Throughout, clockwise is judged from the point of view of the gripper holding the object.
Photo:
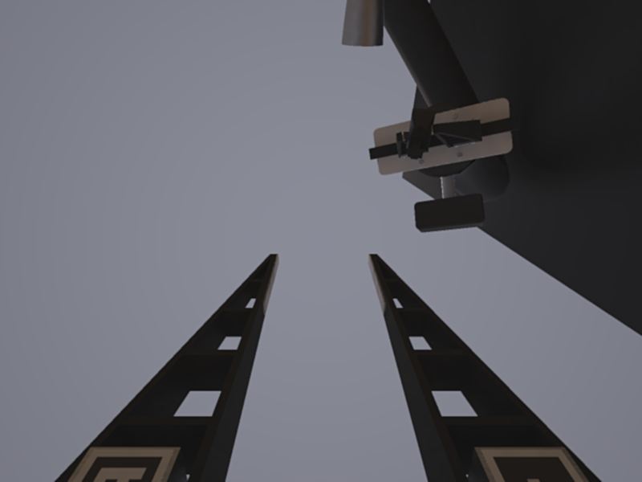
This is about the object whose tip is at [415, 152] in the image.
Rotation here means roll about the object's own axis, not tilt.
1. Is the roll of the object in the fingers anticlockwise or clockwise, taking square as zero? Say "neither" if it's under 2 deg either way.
anticlockwise
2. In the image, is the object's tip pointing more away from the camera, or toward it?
toward
